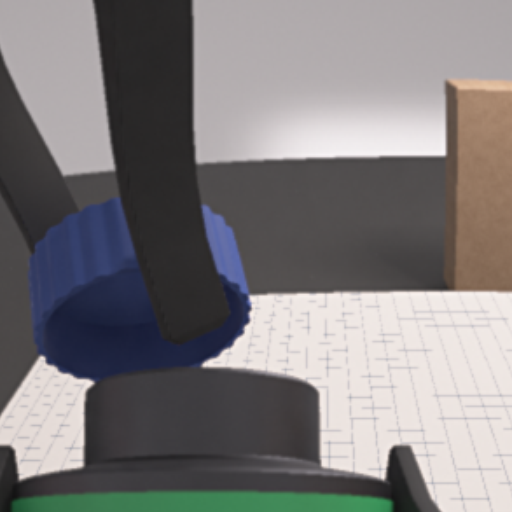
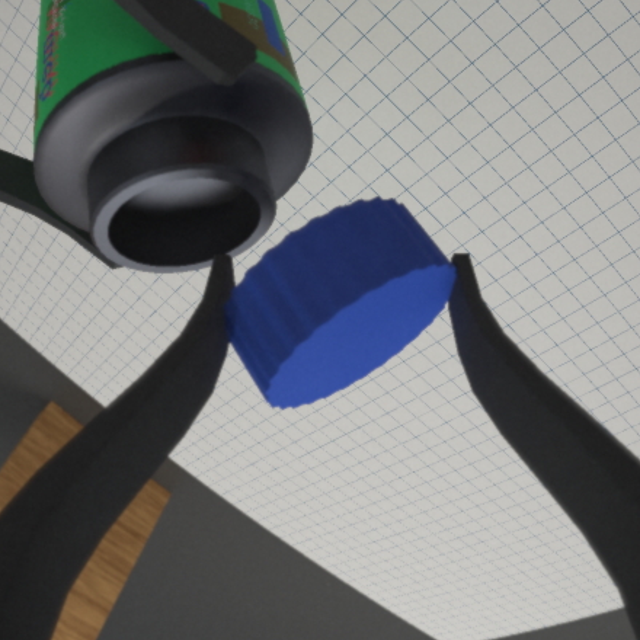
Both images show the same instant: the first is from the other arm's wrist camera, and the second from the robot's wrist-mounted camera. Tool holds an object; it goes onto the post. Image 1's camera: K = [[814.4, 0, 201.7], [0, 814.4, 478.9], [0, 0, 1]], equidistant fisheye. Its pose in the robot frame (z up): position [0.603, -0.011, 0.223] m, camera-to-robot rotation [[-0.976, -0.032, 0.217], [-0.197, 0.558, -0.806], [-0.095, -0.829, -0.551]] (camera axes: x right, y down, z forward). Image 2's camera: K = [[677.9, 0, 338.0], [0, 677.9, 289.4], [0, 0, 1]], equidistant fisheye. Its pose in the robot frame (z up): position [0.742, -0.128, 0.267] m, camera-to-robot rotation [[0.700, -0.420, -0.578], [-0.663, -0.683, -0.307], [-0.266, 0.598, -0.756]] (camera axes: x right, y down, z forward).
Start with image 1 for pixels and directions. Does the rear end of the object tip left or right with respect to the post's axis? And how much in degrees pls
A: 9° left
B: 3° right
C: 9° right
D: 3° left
A

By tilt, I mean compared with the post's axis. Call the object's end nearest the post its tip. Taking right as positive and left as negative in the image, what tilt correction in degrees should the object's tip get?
-9°

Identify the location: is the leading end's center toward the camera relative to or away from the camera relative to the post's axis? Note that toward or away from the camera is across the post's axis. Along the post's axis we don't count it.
Away

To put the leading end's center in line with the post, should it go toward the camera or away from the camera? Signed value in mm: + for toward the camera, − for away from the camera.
24

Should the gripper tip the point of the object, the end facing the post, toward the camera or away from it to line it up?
Away from it

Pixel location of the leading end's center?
(143,330)

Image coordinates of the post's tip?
(202,391)

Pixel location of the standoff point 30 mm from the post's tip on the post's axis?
(202,240)

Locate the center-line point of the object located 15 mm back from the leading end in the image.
(134,275)

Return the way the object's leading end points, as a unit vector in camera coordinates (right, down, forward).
[0.18, 0.92, -0.35]

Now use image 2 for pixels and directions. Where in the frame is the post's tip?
(184,226)

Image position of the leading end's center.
(319,275)

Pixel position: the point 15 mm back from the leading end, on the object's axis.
(356,329)

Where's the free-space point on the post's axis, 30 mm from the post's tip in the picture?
(205,347)

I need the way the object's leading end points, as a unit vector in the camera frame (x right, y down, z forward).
[-0.54, -0.76, 0.37]

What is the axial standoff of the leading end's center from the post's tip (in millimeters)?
19 mm

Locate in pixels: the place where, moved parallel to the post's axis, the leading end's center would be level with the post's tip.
(300,206)

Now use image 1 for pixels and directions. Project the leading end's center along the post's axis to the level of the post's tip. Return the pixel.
(142,413)
